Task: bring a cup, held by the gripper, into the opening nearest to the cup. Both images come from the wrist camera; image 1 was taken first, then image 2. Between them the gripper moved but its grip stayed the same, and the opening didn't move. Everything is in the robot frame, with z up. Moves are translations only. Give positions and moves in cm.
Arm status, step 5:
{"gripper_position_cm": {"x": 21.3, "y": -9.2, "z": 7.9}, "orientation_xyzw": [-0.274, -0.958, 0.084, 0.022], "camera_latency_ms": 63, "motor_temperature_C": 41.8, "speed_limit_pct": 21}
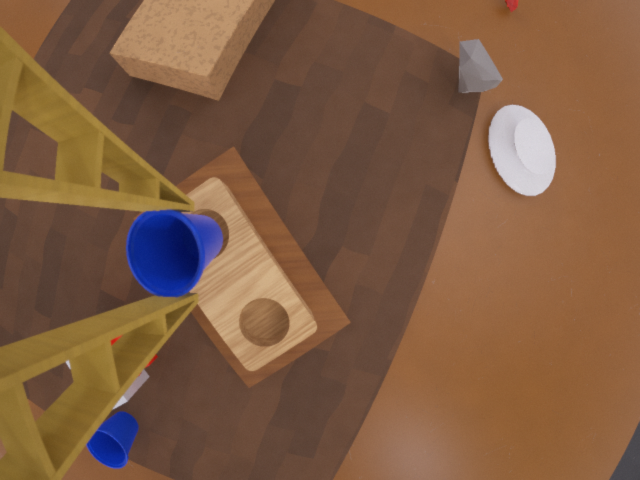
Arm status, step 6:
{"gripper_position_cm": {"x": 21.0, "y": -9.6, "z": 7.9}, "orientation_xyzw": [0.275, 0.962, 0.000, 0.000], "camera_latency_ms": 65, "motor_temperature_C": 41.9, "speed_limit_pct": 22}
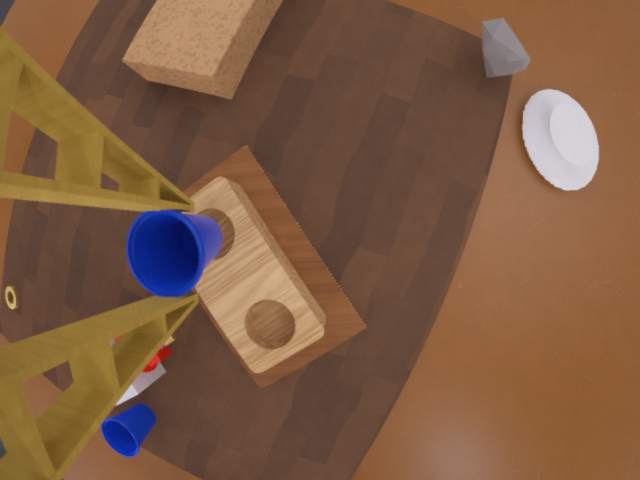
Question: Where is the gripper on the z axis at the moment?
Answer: 7.9 cm
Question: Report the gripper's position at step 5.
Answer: {"x": 21.3, "y": -9.2, "z": 7.9}
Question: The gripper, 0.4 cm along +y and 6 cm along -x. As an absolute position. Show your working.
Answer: Now at {"x": 21.0, "y": -9.6, "z": 7.9}
Move by {"x": -6.0, "y": 0.4, "z": 0.0}
x: 21.0 - 6.0 = 15.0
y: -9.6 + 0.4 = -9.2
z: 7.9 + 0.0 = 7.9
Answer: {"x": 15.0, "y": -9.2, "z": 7.9}
